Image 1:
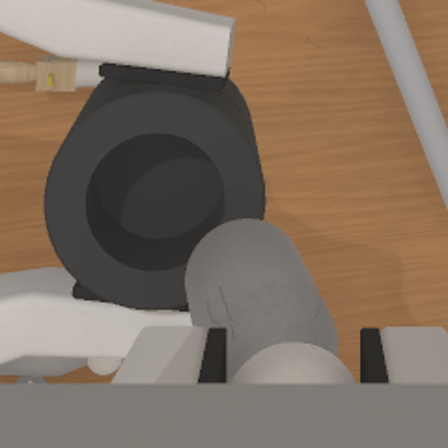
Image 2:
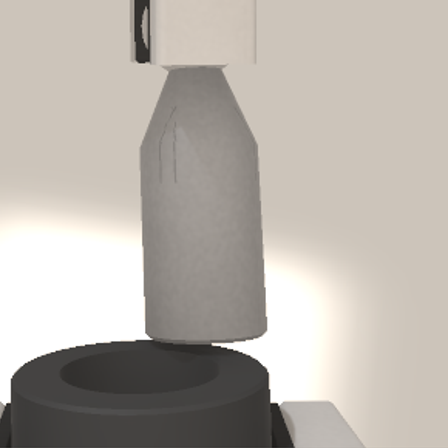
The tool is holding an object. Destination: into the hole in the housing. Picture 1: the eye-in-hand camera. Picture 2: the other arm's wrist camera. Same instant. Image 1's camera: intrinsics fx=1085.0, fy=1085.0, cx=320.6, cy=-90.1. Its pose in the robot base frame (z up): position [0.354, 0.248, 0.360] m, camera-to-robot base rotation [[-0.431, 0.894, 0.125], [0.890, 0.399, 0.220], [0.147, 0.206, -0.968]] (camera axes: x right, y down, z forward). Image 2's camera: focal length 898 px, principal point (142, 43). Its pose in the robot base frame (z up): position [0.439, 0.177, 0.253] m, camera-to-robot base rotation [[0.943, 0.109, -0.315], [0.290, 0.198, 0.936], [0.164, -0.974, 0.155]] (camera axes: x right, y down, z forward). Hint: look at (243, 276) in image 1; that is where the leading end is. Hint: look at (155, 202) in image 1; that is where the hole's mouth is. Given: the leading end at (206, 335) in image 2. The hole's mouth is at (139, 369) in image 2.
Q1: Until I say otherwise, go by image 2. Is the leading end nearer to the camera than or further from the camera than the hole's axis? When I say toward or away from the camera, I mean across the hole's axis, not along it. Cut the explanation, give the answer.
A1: Further
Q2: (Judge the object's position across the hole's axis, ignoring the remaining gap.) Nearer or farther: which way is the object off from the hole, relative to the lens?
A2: Farther
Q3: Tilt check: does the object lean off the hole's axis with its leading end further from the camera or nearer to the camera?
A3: Nearer
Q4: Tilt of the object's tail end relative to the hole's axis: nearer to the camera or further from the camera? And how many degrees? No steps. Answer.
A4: 5 deg further
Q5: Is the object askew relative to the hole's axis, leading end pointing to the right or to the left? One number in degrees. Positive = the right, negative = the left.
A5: 1
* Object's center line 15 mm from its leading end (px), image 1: (259, 322)
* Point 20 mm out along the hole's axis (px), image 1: (147, 254)
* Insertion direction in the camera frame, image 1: [-0.10, -0.01, 0.99]
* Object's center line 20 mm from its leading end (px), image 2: (199, 168)
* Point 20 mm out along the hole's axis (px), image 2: (136, 182)
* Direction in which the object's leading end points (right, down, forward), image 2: [0.03, 0.98, -0.17]
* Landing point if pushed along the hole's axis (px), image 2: (206, 341)
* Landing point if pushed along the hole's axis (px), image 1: (243, 274)
